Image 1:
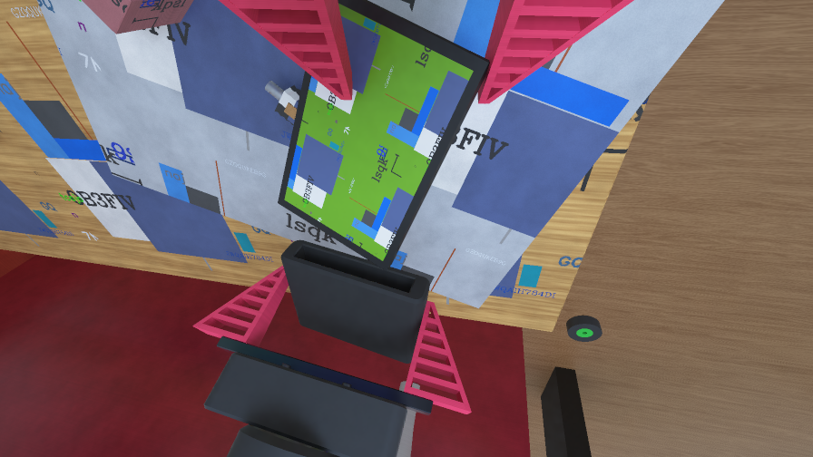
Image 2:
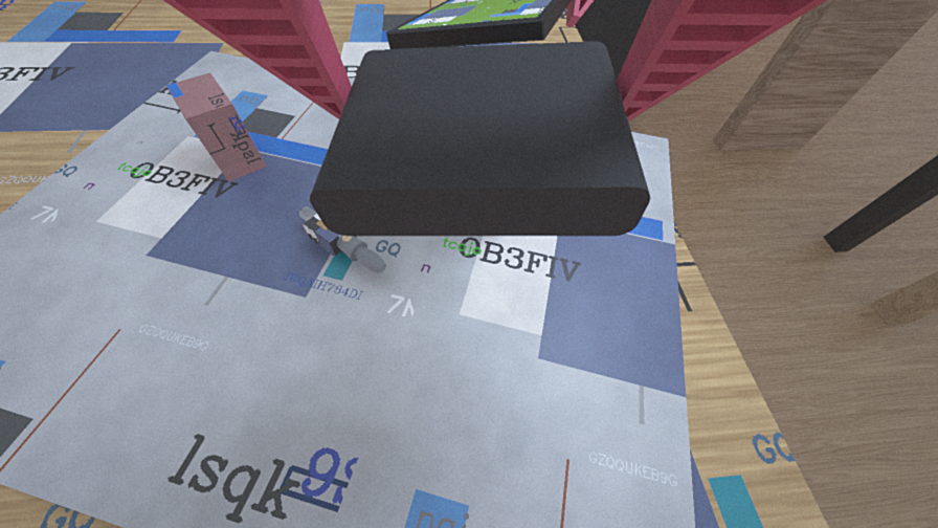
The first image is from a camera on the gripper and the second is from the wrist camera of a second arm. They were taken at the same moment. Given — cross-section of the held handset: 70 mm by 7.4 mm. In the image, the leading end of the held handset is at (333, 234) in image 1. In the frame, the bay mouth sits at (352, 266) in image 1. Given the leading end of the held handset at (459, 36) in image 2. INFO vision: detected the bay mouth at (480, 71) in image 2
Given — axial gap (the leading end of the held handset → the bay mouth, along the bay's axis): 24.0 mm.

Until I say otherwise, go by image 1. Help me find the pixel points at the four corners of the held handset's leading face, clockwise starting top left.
(279, 204), (286, 200), (389, 264), (385, 270)

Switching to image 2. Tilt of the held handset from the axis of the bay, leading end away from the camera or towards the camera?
Towards

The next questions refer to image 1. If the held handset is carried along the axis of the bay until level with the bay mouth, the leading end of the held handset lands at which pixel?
(337, 264)

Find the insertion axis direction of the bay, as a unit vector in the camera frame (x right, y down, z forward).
[-0.07, 0.75, 0.66]

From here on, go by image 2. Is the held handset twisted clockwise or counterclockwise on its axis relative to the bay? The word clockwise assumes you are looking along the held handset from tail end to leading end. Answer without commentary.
Clockwise

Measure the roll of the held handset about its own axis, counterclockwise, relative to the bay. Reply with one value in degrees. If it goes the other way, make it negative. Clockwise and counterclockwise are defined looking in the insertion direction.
-7

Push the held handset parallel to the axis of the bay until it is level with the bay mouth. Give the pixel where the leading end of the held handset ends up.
(456, 68)

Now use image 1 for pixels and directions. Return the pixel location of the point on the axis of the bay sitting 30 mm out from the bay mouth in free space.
(350, 228)

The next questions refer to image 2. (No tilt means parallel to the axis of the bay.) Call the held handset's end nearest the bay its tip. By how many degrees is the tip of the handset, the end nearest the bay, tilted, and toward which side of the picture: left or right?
17° to the left

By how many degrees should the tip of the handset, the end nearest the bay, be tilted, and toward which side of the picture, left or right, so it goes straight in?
17° to the right

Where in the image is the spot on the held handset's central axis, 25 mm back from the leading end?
(477, 22)

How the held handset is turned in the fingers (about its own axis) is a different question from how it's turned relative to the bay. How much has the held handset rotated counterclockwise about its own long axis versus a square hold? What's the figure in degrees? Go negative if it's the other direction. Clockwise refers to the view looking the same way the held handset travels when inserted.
-22

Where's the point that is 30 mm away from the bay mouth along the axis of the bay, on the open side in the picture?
(482, 32)

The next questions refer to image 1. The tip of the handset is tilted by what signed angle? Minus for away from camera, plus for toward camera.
+3°
